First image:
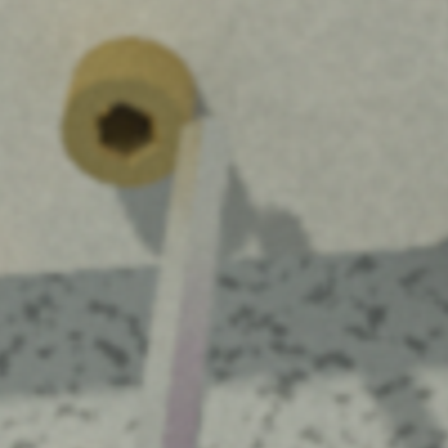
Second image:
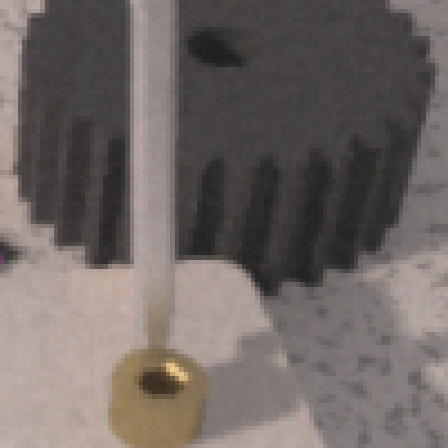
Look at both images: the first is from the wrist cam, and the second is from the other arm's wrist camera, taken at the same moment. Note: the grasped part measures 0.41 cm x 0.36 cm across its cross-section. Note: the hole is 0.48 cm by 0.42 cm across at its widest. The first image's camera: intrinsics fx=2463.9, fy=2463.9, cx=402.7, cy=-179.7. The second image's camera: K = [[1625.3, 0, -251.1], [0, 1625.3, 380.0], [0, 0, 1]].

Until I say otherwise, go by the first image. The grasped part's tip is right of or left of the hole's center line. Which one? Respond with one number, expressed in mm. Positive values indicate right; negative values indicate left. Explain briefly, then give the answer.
Tip at [206, 138], hole at [124, 133]
Gap along the axis ≈ 0.3 mm
Pushed straight in, it lands at [206, 135]
Its miss has a component of 81.4 px right
Scale that way ≈ 13.34 px/mm
Offset = 81.4 / 13.34 = 6.1 mm
Answer: +6.1

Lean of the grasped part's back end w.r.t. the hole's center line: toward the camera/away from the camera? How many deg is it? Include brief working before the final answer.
If it were straight, the grasped part would be seen about 33° from end-on
It's seen about 27° from end-on
Its back end leans 33 - 27 = 6° toward the camera, so its tip points away from the camera
Answer: Toward, 6°

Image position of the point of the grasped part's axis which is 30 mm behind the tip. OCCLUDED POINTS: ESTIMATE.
[178, 354]

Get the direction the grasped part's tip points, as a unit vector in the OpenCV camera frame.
[-0.02, -0.34, 0.94]

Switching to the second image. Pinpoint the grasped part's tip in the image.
[153, 337]

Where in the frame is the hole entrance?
[160, 379]

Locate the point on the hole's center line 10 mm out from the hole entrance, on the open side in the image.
[171, 308]

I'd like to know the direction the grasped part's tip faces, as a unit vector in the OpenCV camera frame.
[0.16, 0.72, 0.67]

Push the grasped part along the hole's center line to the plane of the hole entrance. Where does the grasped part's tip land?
[153, 339]
